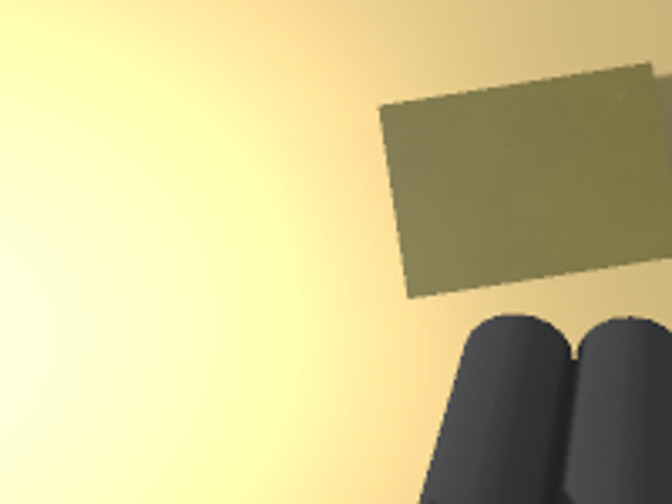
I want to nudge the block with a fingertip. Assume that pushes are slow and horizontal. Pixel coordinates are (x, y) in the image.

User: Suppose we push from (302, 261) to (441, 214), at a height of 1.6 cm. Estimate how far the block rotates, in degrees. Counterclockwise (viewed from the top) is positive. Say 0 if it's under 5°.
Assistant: 0
